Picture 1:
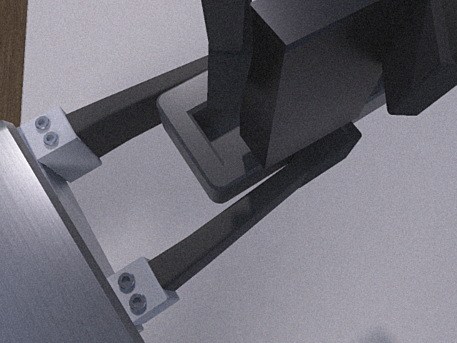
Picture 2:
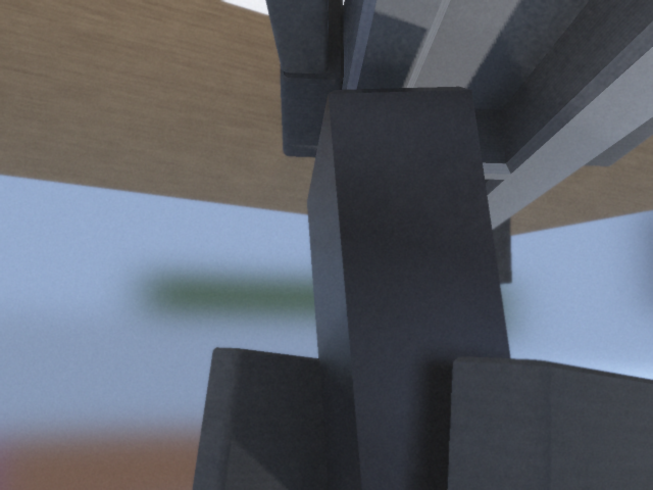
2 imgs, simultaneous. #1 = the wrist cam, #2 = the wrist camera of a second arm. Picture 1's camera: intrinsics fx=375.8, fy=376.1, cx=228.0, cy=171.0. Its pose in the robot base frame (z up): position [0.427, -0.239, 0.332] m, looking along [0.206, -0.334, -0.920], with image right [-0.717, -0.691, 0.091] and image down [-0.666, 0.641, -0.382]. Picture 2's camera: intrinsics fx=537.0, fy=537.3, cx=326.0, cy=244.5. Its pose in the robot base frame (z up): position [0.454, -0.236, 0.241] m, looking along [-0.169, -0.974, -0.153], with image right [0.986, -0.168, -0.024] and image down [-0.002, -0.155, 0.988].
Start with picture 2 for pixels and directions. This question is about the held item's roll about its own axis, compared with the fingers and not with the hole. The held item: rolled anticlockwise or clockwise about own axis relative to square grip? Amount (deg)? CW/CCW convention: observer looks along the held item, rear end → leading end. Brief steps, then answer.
Across its leading end, its midline runs from (320, 154) to (416, 151)
Square in the fingers, that would run from (330, 144) to (403, 160)
So it's rolled about 31° anticlockwise
Answer: 31° anticlockwise
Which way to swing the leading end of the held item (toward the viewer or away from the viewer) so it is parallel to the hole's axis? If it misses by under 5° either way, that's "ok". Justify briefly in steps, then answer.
If it were straight, the held item would be seen about 67° from end-on
It's seen about 69° from end-on
Its rear end leans 69 - 67 = 2° away from the viewer, so its leading end points toward the viewer
Answer: ok
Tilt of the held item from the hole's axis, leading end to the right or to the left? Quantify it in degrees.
5° left
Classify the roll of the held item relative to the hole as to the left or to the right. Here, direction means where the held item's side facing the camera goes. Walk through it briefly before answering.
Across its leading end, its midline runs from (320, 154) to (416, 151)
Matched to the hole, that would run from (320, 155) to (416, 150)
So it's rolled about 2° to the right
Answer: right
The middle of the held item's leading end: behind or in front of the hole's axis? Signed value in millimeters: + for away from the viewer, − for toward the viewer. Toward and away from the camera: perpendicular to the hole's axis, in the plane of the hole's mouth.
0.2
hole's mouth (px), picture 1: (260, 106)
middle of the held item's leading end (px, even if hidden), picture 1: (299, 127)
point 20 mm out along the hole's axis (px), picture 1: (266, 75)
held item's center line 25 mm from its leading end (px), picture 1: (312, 82)
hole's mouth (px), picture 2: (490, 108)
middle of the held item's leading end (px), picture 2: (368, 153)
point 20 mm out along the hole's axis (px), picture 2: (500, 244)
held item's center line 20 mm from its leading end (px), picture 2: (382, 287)
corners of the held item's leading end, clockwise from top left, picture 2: (335, 89), (459, 86), (389, 191), (312, 194)
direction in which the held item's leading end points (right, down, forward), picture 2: [-0.08, -0.98, 0.20]
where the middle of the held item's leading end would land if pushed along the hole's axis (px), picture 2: (368, 119)
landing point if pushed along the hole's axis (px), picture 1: (296, 133)
